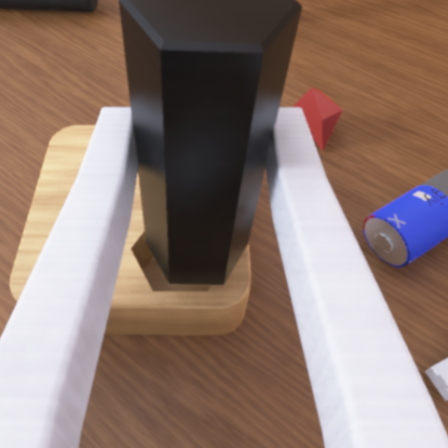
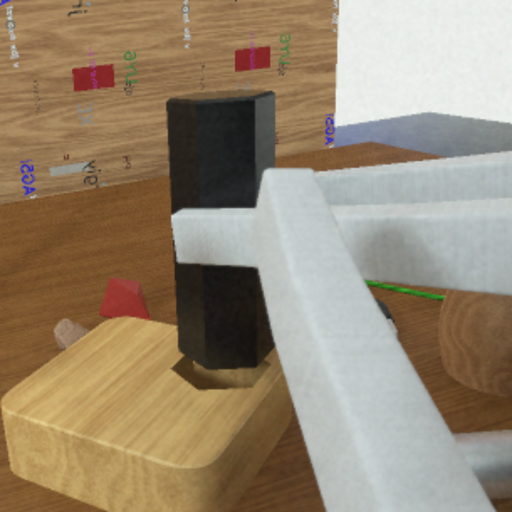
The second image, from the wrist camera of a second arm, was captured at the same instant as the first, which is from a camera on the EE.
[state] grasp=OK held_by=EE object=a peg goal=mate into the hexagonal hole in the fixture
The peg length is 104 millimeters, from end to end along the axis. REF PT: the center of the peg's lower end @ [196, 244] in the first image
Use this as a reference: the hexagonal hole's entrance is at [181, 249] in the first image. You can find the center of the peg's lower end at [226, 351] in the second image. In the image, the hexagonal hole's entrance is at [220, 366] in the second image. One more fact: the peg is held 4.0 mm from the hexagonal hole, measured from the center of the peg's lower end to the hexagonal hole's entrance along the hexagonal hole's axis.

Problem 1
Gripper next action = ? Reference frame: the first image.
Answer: Swing the peg's rear end 2.3 degrees left, pivoting on its tip. Shift the peg 6 mm left and 1 mm away from the camera. Then slide it straight in.

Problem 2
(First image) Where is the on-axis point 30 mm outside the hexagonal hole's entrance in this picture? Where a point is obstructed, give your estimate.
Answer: [178, 207]

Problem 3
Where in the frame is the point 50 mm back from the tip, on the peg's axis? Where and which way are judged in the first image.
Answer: [201, 161]

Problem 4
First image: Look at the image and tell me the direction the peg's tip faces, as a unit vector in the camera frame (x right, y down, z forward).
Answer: [-0.04, 0.63, 0.77]

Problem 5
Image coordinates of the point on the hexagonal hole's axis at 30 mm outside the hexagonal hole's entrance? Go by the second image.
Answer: [218, 299]

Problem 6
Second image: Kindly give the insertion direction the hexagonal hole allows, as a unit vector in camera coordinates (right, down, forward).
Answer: [0.08, 0.93, 0.35]

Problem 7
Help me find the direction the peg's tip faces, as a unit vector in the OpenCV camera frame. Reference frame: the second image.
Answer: [0.08, 0.95, 0.31]

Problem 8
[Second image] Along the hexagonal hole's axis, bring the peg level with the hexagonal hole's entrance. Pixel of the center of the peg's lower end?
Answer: [227, 359]

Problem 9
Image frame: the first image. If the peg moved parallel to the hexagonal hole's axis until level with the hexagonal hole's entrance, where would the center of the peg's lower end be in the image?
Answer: [197, 249]

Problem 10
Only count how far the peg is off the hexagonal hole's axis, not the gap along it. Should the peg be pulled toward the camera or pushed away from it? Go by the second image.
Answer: pulled
